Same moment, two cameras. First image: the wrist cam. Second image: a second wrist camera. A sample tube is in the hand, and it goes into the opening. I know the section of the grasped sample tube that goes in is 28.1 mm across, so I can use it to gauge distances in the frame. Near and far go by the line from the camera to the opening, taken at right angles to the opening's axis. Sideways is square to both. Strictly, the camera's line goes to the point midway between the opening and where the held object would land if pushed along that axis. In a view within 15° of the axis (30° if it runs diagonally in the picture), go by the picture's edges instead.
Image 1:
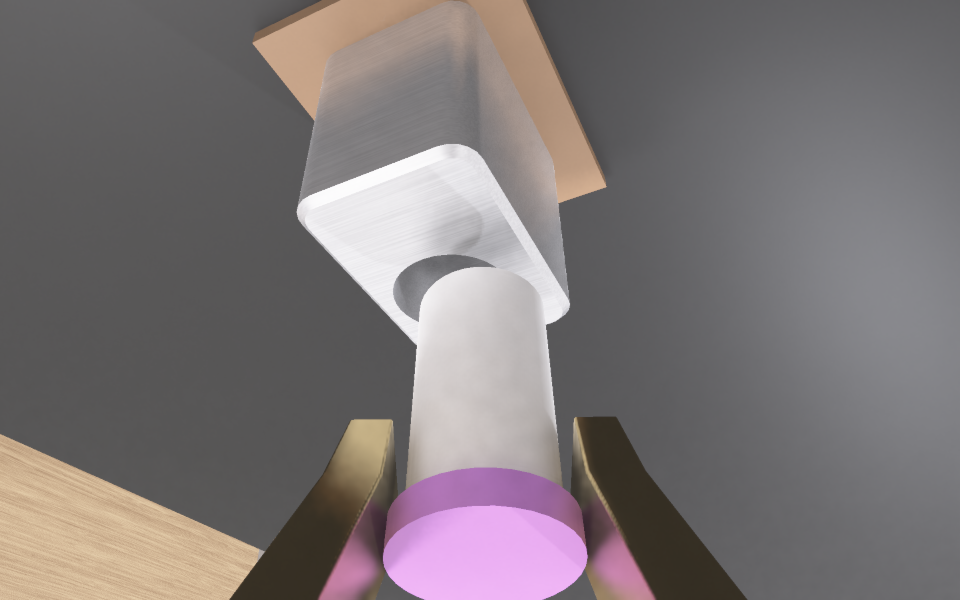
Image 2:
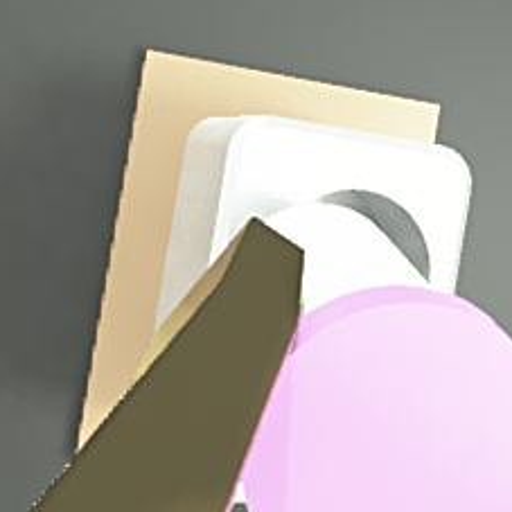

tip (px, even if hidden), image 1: (481, 311)
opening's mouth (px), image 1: (452, 294)
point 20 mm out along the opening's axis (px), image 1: (451, 363)
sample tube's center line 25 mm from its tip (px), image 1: (483, 396)
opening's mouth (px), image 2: (352, 272)
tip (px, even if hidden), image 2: (313, 289)
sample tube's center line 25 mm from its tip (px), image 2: (341, 343)
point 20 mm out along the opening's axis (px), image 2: (388, 289)
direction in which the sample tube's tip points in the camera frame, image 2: [-0.20, -0.15, 0.97]
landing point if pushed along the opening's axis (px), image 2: (298, 280)
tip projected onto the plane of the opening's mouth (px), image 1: (481, 276)

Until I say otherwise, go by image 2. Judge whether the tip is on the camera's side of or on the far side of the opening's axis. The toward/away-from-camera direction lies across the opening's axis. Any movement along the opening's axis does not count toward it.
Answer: camera's side

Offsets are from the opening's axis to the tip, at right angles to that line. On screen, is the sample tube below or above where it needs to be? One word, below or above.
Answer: below

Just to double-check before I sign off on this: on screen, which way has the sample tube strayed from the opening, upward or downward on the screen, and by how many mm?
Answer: Downward, 5 mm

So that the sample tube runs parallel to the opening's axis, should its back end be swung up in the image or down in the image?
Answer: up

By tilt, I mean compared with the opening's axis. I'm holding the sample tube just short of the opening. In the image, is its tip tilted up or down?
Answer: Up

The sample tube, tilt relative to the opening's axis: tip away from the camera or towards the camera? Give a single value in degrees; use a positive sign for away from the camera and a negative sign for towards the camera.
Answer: 1

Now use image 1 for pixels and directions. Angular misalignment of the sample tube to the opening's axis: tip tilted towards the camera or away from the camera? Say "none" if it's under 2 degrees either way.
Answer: away

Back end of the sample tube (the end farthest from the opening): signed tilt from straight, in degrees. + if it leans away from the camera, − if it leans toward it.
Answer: -10°
